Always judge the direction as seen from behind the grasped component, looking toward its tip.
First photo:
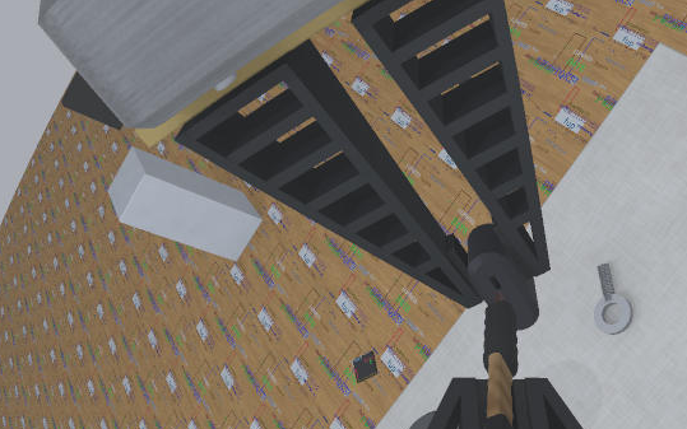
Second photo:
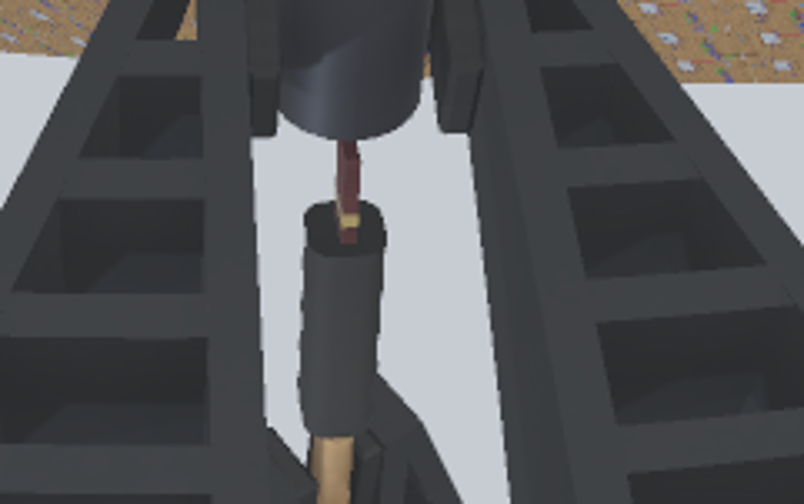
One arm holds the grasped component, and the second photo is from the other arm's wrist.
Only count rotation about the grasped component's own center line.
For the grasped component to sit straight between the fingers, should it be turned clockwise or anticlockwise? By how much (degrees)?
Clockwise, 28°
